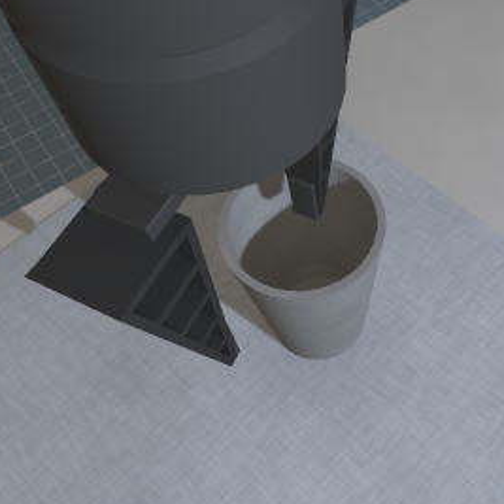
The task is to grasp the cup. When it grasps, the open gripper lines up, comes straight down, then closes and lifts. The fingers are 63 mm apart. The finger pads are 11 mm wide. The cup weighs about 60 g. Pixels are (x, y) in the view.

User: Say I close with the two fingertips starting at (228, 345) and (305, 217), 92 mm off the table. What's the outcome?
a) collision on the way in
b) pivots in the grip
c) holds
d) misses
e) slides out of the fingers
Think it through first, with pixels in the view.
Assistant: Way in: clear.
The fingers overlap it by 3 mm from their tips.
Width at the pads: 4 mm
Once gripped, the pads press on it about 5° from head-on.
Weight: about 60 g
Center of mass: (312, 276), 33 mm horizontally from the middle of where it's gripped
The pads can hold that.
Answer: c
